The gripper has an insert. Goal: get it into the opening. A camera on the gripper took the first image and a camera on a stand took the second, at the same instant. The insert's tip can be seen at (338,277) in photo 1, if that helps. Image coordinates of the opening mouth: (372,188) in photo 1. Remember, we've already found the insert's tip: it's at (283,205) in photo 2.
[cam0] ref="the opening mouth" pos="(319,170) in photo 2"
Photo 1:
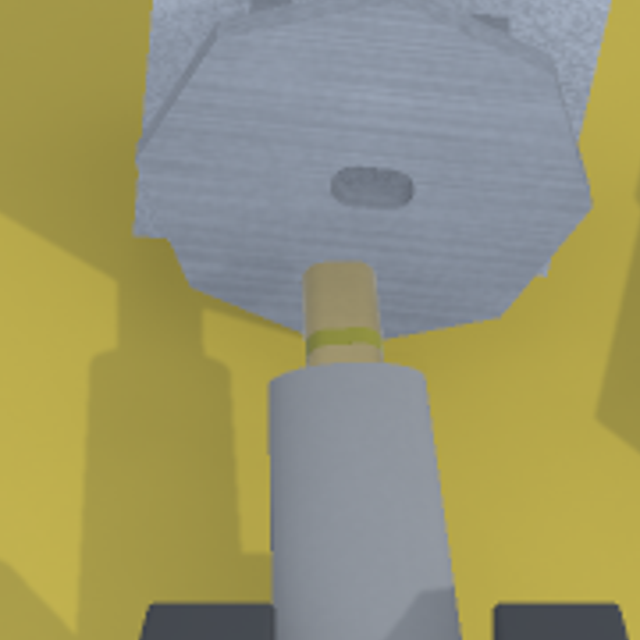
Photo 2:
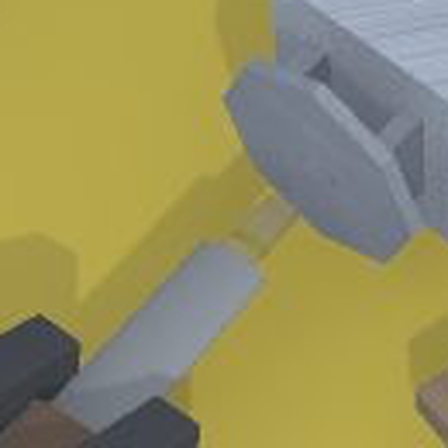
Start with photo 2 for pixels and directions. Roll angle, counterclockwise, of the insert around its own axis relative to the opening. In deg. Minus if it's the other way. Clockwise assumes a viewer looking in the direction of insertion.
7
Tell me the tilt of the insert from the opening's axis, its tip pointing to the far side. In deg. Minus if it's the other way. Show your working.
Tip at (283,205)
30 mm back along its center line: (143,361)
If it were straight, that would be at (129,351)
The difference has a component of 2.0 px to the near side
At about 2.37 px/mm, that's 2.0 / 2.37 = 0.8 mm
Its back end leans asin(0.8 / 30) = 2° that way, so its tip points to the far side
Answer: 2
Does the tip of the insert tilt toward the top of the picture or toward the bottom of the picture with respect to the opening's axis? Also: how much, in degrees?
4 degrees up
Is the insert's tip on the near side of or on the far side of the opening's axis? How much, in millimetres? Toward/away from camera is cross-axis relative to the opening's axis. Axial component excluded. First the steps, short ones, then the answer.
Photo 2: tip at (283,205), opening at (319,170)
Photo 1: tip at (338,277), opening at (372,188)
Let g be the gap along the axis, d the offset away from photo 2's camera, and s the offset downward in photo 2
s ≈ 0.1 mm
In photo 2 it looks 6.7 mm out along the axis: 0.92 g + 0.39 d = 6.7
In photo 1 it looks -2.4 mm across the axis (right is positive): -0.52 d + 0.86 s = -2.4
Solving: g = 5.3 mm, d = 4.8 mm
Answer: 4.8 mm to the far side
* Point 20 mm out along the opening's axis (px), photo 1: (369,379)
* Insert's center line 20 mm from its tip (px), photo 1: (354,480)
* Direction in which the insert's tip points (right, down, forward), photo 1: [-0.07, -0.64, 0.76]
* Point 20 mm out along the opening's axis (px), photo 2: (217,266)
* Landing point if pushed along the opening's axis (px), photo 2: (309,180)
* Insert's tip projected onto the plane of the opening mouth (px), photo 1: (340,229)
